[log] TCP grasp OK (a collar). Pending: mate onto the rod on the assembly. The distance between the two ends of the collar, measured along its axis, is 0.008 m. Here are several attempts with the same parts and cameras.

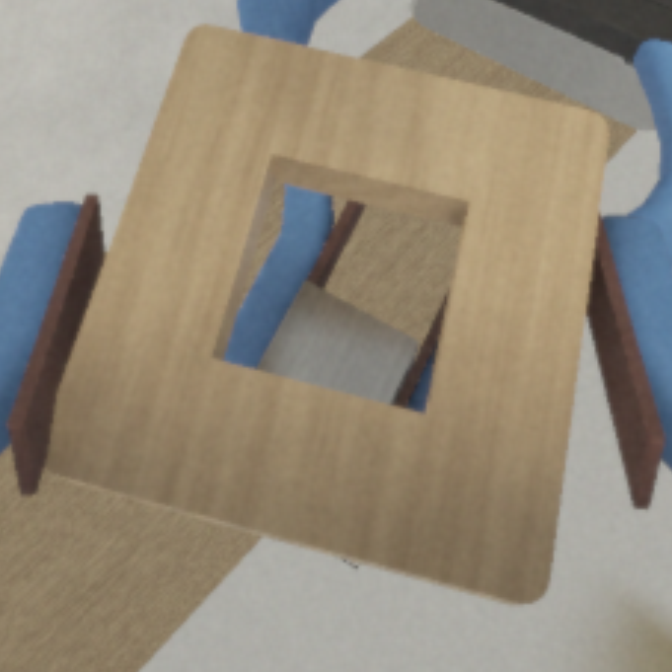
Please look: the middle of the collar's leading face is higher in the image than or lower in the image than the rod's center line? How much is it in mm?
2.2 mm higher
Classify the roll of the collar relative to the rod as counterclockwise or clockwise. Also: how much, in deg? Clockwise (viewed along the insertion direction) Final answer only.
14° counterclockwise
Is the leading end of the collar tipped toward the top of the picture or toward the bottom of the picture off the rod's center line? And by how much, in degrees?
2° up

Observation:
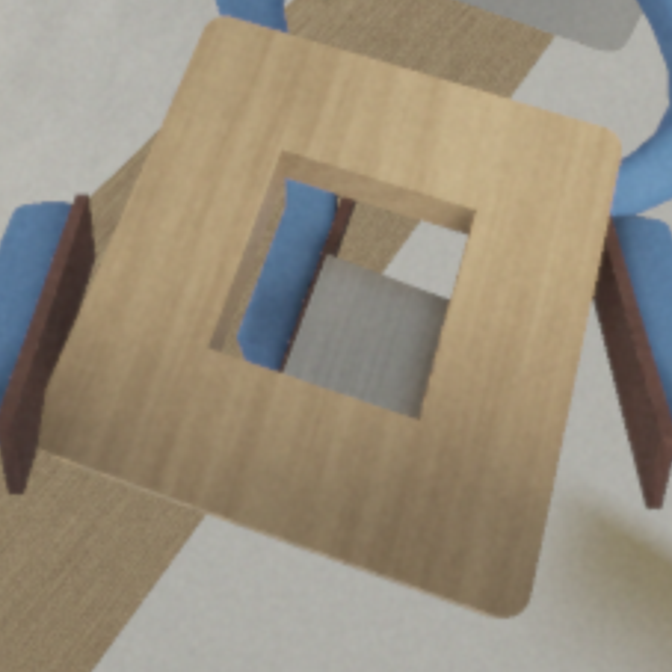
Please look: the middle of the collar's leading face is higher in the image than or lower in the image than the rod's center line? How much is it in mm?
2.6 mm higher
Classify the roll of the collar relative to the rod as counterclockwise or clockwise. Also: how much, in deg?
2° counterclockwise
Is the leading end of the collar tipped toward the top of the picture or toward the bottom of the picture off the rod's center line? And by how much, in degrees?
1° down

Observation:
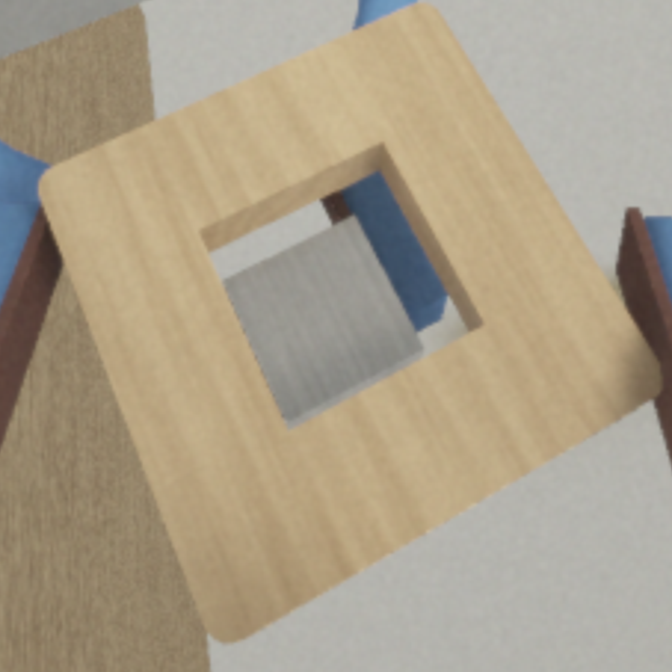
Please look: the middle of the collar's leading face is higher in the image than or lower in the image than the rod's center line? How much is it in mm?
1.1 mm higher
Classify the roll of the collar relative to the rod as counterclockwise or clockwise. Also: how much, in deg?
0°
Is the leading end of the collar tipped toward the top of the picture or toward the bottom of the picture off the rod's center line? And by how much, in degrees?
0°

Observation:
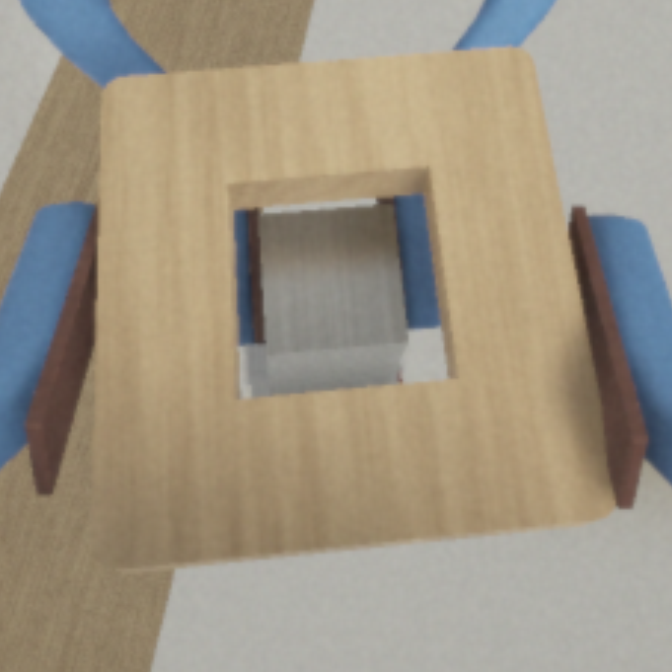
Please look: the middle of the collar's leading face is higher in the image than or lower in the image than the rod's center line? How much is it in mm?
4.5 mm lower
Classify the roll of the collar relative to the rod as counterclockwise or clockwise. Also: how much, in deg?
0°
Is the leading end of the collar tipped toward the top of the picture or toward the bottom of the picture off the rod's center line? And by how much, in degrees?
1° down

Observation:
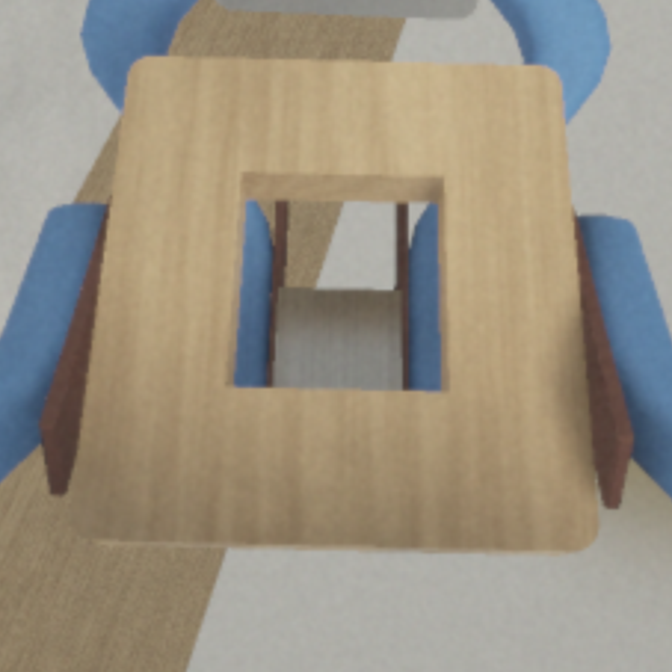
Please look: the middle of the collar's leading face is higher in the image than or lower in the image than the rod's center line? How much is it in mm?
0.0 mm
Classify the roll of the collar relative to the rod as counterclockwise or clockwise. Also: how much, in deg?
0°
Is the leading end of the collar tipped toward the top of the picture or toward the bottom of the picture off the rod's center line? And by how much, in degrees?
0°

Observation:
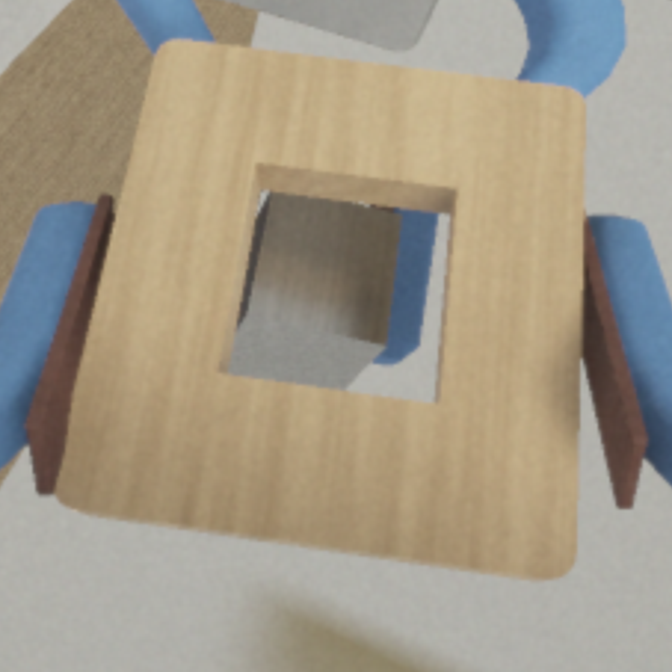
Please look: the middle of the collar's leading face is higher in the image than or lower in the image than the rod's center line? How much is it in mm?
6.7 mm lower
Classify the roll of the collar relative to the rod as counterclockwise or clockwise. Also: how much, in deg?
2° counterclockwise
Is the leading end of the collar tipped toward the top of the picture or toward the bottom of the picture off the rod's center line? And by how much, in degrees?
6° up

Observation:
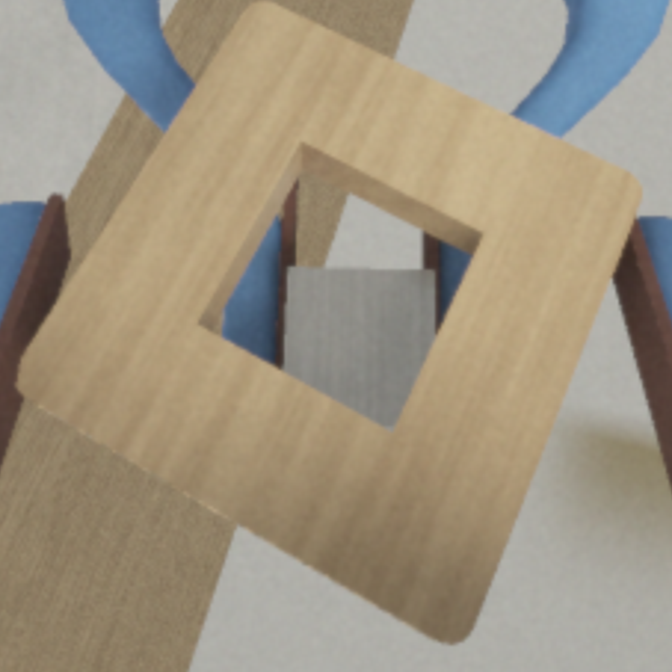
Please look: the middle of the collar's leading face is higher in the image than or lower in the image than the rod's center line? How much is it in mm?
3.6 mm higher
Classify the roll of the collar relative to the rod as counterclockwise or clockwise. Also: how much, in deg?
26° clockwise
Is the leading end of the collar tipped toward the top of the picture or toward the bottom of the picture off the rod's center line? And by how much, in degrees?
1° up

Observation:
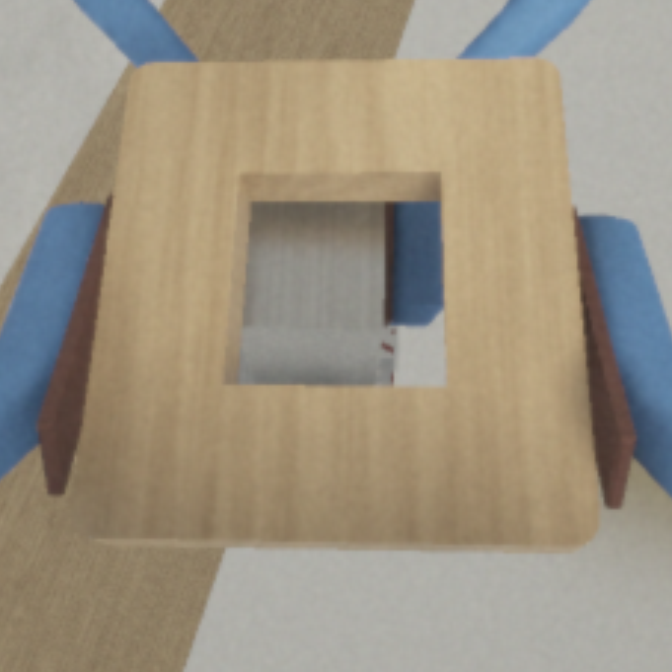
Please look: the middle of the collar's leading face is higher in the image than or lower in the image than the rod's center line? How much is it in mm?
5.5 mm lower
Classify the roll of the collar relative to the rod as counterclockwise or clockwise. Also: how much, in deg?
0°
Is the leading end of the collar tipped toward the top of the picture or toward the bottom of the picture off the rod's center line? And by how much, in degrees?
2° down
